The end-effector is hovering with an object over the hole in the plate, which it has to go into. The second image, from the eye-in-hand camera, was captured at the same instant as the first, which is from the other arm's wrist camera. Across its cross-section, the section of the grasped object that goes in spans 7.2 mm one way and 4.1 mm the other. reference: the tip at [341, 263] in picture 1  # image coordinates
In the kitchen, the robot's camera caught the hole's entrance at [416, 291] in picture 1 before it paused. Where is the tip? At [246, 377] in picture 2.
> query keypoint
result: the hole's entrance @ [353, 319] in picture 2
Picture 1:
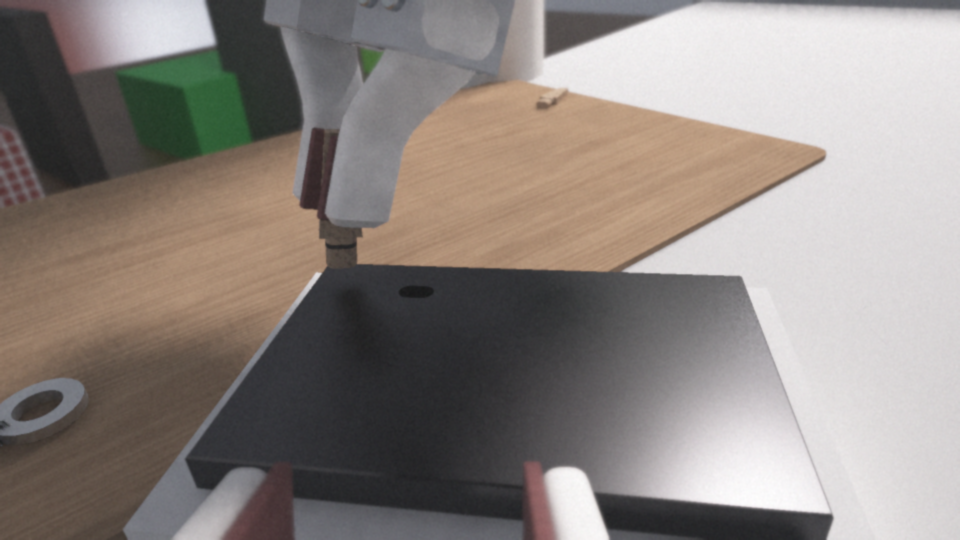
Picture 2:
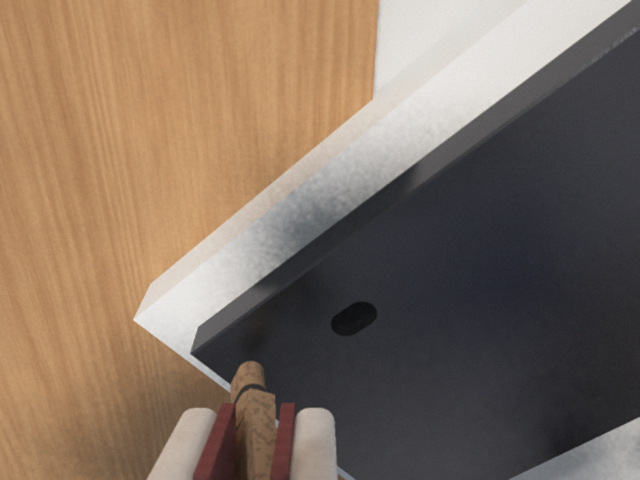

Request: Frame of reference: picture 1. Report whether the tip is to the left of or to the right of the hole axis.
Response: left

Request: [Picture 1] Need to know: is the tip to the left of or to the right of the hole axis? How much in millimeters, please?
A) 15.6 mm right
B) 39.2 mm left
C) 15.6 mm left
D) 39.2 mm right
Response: C

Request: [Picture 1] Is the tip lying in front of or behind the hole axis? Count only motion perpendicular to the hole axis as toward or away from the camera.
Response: behind

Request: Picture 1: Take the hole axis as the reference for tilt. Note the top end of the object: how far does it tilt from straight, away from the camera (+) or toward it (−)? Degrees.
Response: -7.1°

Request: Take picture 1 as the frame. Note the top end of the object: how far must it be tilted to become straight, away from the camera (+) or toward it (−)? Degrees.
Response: 7.1°

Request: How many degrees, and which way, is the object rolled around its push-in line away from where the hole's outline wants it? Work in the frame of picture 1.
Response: 22.5° counterclockwise.

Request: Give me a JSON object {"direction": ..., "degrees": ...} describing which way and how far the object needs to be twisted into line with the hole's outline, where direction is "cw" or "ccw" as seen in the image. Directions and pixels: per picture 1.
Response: {"direction": "cw", "degrees": 22.5}

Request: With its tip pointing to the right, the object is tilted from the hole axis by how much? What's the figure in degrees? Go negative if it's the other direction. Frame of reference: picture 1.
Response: -7.6

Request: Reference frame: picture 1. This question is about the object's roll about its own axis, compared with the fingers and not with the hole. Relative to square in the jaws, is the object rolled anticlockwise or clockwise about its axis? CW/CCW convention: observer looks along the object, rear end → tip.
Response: clockwise
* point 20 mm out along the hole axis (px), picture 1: [405, 211]
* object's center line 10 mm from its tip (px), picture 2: [250, 424]
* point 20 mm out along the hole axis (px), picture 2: [362, 418]
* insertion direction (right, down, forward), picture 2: [0.00, -0.51, 0.86]
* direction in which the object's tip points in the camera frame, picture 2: [-0.17, -0.44, 0.88]
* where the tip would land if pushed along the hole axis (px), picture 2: [249, 360]
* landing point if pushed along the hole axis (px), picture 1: [344, 278]
